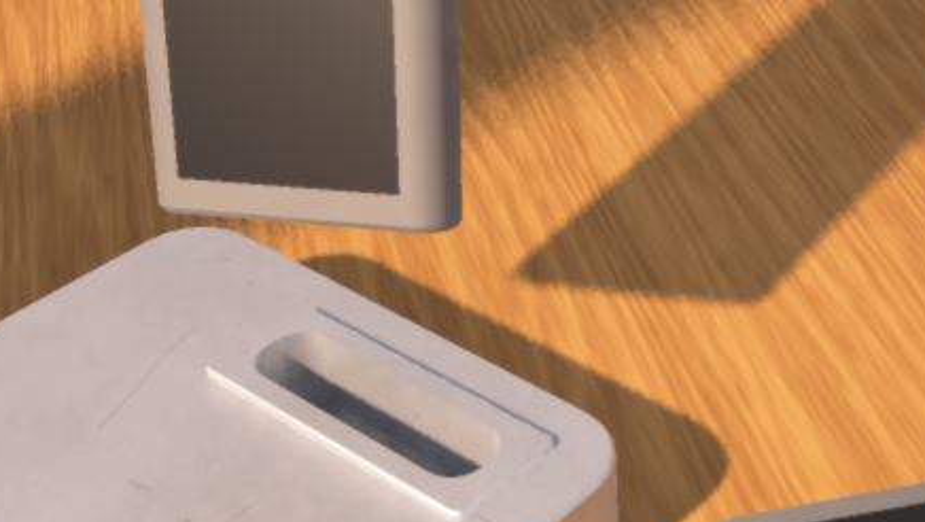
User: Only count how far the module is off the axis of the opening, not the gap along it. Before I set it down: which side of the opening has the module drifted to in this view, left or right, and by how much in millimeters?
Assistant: Left, 4.1 millimeters

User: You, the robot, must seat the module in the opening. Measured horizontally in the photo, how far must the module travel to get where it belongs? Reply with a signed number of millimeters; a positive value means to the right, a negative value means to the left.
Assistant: +4.1 mm

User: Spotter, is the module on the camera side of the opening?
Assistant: No

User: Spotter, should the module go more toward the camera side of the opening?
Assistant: Yes

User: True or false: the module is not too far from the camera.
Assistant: False

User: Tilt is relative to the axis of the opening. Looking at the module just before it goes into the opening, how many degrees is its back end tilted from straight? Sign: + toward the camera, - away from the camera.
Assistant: -22°

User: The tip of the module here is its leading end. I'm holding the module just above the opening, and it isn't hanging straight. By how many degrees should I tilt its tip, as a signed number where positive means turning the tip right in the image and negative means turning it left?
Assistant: 8°

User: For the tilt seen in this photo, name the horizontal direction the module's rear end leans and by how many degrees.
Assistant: Right, 8°
